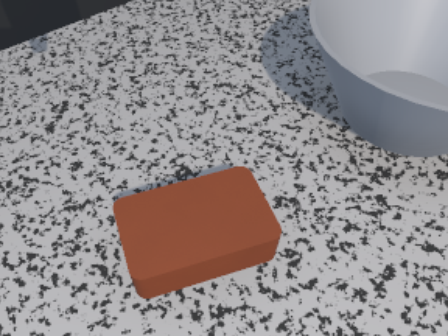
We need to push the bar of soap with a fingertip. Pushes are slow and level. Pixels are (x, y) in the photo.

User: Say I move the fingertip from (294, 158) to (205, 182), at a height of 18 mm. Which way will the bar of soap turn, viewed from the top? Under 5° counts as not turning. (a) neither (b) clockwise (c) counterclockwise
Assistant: c

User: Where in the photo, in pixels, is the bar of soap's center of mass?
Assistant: (195, 229)

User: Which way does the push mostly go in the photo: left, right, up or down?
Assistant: left
